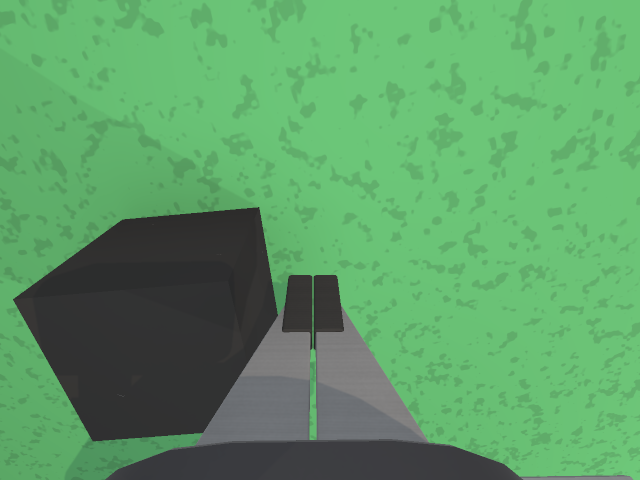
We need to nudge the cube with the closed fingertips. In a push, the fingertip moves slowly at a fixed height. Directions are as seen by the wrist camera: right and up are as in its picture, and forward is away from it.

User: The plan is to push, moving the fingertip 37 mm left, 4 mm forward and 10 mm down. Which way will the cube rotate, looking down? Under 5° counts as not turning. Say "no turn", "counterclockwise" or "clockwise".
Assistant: no turn
